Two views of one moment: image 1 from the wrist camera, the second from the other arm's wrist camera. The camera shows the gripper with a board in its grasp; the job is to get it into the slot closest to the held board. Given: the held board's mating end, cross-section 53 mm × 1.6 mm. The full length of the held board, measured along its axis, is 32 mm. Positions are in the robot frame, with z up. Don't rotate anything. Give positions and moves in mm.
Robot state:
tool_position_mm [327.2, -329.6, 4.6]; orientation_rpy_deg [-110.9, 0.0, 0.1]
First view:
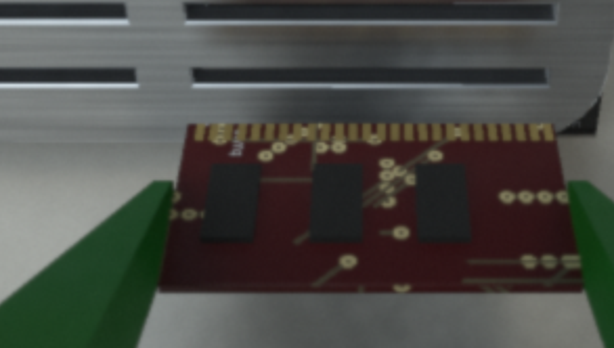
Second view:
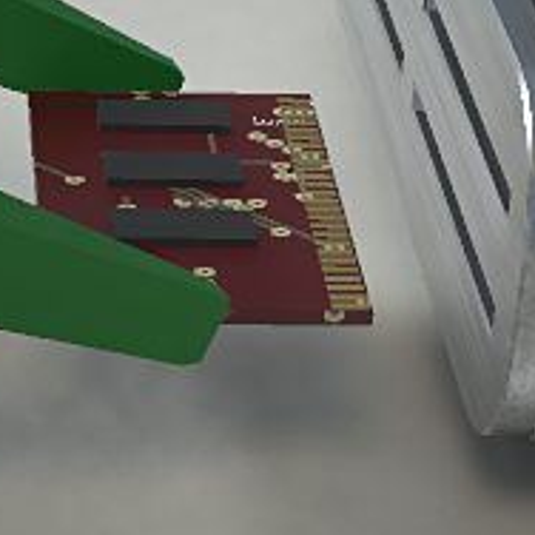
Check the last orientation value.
[-110.9, 0.0, 0.1]
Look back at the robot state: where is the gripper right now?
[327.2, -329.6, 4.6]
